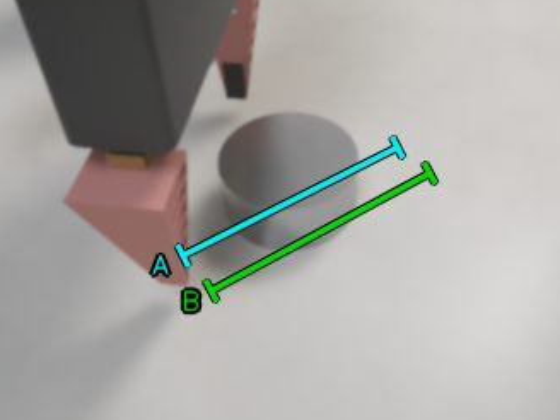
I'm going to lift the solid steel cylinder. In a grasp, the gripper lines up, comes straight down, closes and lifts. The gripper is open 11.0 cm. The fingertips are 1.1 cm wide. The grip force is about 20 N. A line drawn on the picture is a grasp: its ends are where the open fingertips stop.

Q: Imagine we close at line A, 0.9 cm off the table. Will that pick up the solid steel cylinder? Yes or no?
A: Yes
